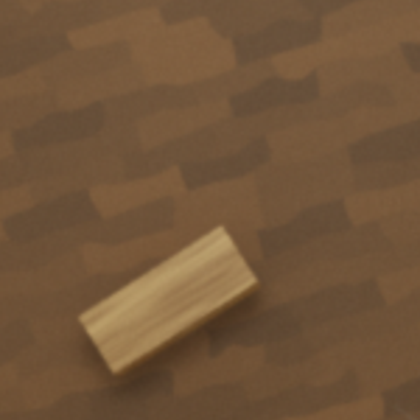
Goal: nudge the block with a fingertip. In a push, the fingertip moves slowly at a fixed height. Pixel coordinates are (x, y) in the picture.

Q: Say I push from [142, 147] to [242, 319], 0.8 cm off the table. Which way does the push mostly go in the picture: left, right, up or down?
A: down

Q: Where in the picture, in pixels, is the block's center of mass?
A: [170, 301]

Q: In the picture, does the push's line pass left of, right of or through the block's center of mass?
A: Right of it

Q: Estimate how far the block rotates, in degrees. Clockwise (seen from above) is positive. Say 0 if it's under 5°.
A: 56
